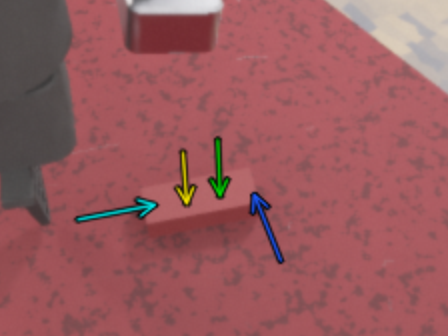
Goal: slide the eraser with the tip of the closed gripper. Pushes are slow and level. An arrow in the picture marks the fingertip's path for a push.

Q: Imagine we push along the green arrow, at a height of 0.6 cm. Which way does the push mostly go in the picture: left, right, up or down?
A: down

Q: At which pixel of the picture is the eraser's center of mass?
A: [200, 202]

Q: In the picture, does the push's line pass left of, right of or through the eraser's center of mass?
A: Right of it

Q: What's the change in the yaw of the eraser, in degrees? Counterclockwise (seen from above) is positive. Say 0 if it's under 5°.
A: -25
